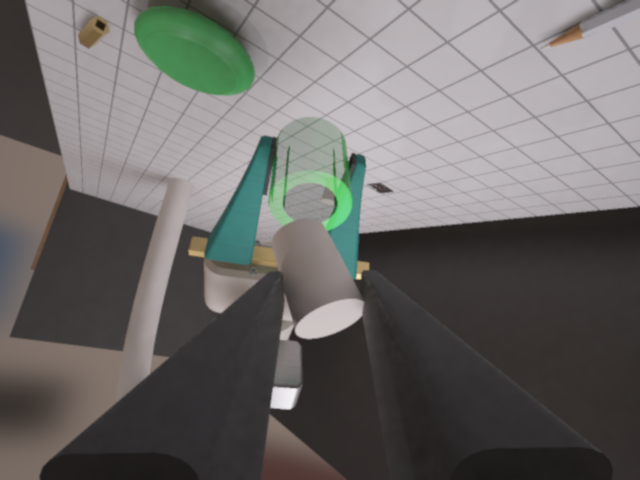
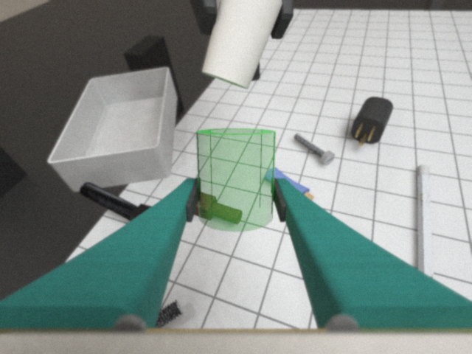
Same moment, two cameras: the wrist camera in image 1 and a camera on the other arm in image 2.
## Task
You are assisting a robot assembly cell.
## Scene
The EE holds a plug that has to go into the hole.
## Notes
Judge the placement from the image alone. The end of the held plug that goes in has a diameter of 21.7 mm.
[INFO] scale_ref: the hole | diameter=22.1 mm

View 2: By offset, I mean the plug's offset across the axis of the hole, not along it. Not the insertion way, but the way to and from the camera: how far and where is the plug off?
2 mm too far from the camera

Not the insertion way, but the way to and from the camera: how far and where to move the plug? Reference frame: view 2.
2 mm closer to the camera

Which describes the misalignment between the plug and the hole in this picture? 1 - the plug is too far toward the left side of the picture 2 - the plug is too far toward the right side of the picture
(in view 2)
1

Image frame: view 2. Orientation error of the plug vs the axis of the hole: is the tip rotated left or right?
Left

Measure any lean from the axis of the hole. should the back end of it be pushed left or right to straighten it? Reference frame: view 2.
left

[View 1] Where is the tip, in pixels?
[298, 237]

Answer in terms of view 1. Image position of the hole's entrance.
[310, 204]

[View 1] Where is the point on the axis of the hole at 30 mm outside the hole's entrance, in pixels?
[309, 263]

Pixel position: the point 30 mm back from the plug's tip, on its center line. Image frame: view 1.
[327, 310]

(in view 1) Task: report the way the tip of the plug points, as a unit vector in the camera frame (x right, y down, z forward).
[-0.33, -0.76, 0.56]

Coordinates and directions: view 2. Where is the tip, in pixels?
[225, 80]

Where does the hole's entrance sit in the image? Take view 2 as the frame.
[236, 131]

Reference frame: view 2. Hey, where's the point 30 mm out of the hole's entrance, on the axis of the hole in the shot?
[236, 55]

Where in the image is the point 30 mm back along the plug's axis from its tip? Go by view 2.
[250, 3]

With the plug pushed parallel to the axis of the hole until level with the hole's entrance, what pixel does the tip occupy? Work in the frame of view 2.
[225, 130]

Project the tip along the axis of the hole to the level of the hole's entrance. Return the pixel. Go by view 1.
[300, 199]

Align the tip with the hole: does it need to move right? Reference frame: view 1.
Yes

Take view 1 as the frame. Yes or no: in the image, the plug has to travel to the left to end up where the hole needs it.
No
